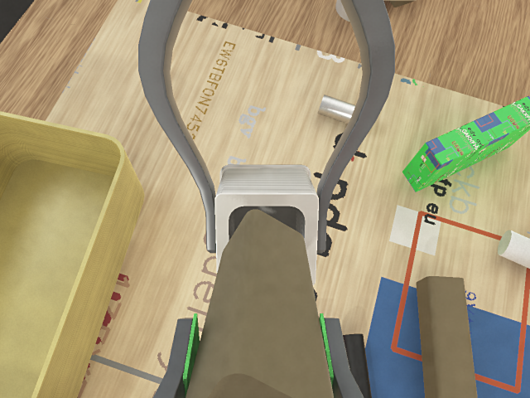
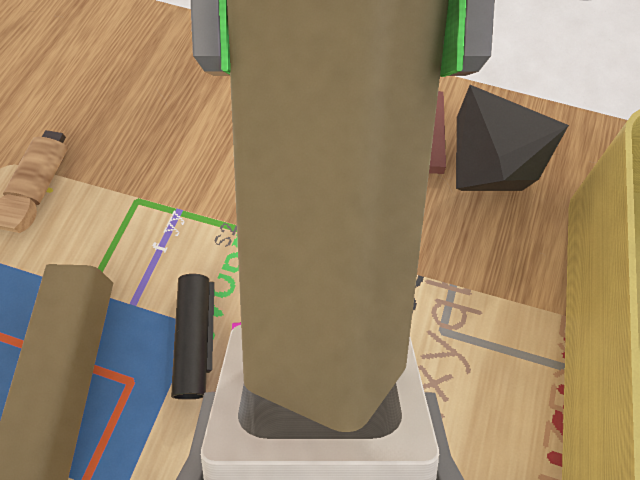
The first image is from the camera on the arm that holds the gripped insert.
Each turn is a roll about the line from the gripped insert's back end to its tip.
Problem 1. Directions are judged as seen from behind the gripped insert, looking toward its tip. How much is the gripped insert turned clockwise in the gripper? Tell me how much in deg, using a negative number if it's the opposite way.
+31

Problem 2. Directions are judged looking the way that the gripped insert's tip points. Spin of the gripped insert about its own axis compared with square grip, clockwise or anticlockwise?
clockwise

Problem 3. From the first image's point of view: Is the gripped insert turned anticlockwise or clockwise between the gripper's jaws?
clockwise

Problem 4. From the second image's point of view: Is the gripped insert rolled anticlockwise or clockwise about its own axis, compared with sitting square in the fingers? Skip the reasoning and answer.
clockwise
